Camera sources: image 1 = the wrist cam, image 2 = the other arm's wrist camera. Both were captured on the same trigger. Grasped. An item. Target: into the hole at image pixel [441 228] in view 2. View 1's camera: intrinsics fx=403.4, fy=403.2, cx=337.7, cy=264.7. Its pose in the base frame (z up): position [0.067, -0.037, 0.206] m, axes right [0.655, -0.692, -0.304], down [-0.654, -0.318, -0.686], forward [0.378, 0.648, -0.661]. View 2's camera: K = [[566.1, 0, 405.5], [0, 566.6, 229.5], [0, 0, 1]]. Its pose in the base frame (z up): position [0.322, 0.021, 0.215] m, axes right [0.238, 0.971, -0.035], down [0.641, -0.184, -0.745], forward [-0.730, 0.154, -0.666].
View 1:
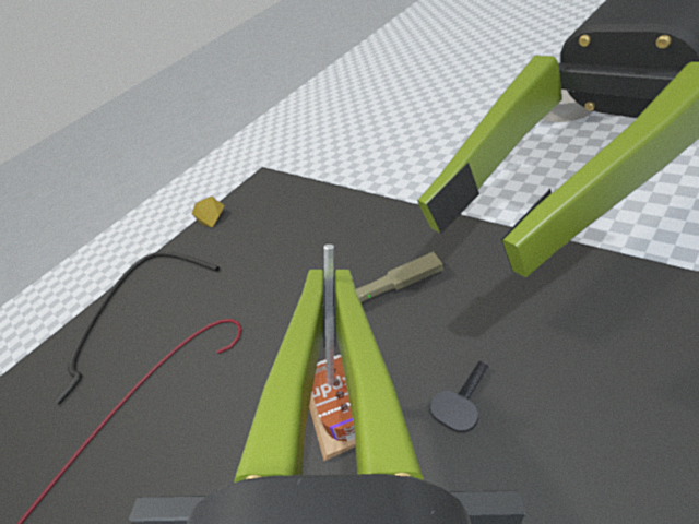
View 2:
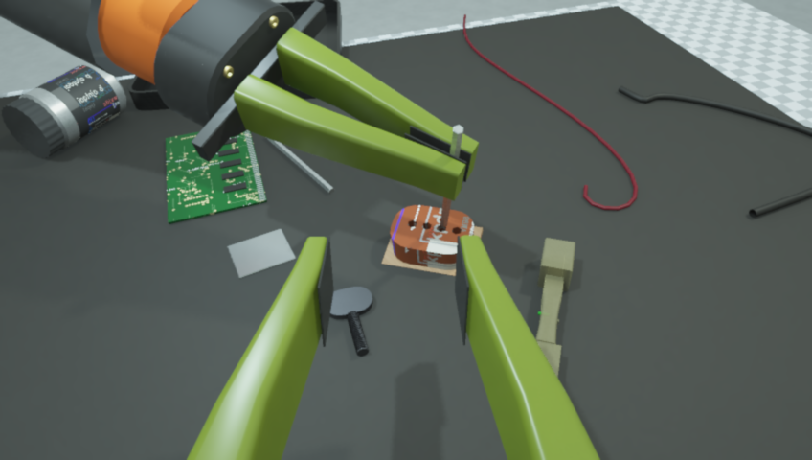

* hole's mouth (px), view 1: (335, 382)
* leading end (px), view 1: (330, 382)
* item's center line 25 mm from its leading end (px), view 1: (330, 348)
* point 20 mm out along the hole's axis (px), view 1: (328, 361)
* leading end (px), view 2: (443, 223)
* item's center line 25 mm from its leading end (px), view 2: (447, 200)
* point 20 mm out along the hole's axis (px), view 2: (440, 202)
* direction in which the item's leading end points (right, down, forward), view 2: [-0.01, 0.44, 0.90]
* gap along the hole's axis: 0.6 mm
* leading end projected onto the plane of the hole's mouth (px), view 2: (443, 224)
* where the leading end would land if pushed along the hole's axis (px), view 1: (330, 383)
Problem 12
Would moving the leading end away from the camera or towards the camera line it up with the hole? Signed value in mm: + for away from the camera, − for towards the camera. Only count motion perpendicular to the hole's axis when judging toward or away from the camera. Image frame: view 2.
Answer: -2.7
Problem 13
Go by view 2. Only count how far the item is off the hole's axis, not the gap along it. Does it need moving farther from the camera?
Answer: No.
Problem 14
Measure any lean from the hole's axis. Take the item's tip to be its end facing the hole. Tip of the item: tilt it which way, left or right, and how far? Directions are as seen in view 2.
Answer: 4.7° to the right
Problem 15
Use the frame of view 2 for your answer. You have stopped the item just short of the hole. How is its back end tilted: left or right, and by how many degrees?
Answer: Right, 4.7°
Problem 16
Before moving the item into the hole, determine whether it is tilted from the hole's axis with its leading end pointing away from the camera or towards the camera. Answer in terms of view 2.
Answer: away
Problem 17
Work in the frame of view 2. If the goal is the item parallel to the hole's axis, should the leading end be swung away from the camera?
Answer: no
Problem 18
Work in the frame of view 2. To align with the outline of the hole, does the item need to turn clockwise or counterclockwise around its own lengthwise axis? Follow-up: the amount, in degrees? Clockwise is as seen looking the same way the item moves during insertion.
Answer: Can't tell exactly from this view: somewhere between 31.0 deg clockwise and 1.0 deg clockwise. A closer look or another angle would help.
